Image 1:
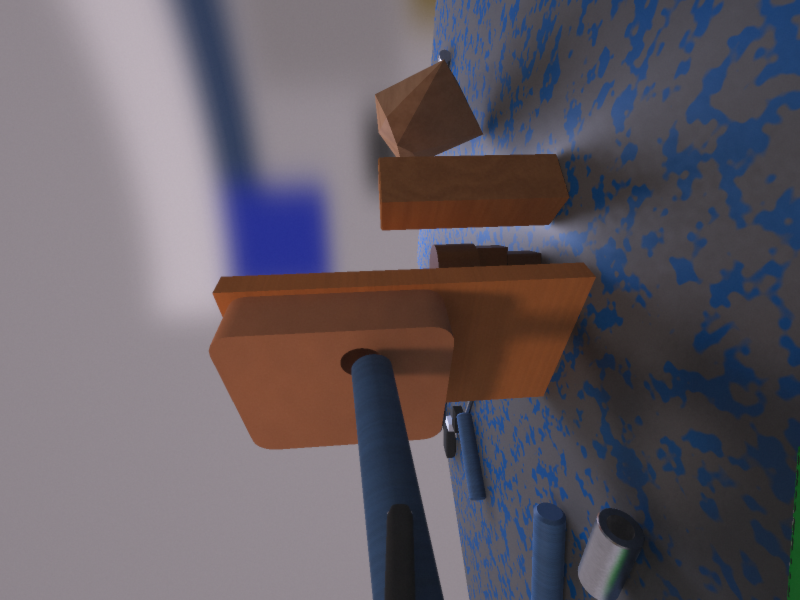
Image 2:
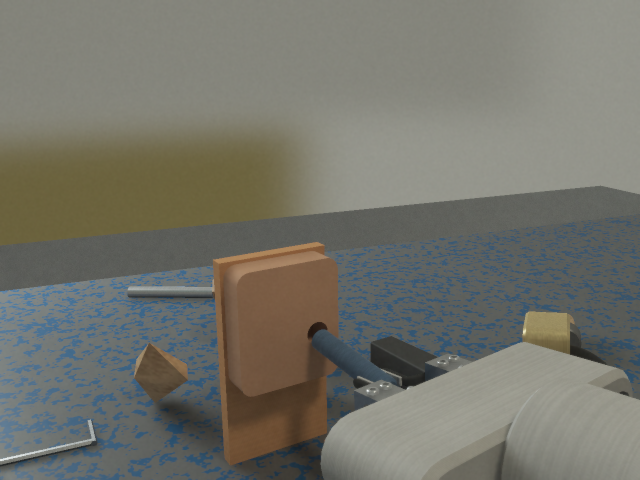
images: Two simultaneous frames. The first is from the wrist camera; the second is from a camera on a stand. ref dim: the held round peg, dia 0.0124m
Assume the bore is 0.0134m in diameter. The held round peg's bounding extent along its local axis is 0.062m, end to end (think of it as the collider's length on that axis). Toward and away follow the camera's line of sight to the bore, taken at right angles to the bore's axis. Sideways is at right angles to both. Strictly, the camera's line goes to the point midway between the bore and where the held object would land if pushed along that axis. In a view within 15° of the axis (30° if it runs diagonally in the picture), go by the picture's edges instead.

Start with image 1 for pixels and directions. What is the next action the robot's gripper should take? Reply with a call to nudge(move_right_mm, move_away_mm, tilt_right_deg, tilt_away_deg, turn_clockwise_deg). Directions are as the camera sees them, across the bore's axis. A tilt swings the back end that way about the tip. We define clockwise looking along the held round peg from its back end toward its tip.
nudge(-2.8, 0.4, -6, 4, 0)
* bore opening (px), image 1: (362, 363)
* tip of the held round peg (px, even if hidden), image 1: (371, 365)
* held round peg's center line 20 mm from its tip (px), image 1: (380, 422)
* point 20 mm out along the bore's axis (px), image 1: (361, 421)
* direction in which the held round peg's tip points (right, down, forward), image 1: [-0.18, -0.58, 0.79]
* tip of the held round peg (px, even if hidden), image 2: (319, 338)
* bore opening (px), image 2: (317, 333)
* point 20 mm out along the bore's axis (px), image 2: (336, 345)
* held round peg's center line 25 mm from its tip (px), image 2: (345, 357)
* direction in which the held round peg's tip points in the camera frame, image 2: [-0.56, -0.31, 0.77]
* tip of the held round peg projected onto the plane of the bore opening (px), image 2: (318, 337)
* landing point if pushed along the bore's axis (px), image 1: (371, 362)
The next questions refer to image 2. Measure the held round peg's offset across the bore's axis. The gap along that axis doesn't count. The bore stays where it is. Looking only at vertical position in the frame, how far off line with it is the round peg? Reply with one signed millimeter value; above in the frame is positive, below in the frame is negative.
-2.0 mm
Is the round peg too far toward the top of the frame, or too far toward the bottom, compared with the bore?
Too far toward the bottom
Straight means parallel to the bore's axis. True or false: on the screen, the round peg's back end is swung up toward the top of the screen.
False
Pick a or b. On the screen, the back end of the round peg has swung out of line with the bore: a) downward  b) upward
a
